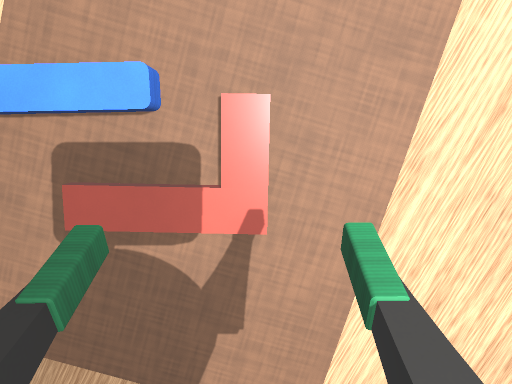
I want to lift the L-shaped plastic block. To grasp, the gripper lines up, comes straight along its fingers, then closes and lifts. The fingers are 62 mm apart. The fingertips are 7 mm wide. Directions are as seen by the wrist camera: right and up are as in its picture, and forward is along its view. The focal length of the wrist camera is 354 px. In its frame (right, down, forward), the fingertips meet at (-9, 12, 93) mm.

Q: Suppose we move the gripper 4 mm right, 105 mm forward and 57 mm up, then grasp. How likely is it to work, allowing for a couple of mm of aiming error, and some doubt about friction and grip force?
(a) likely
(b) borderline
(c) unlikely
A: a

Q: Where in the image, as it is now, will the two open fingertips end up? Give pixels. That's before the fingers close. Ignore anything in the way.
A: (192, 112) and (303, 111)
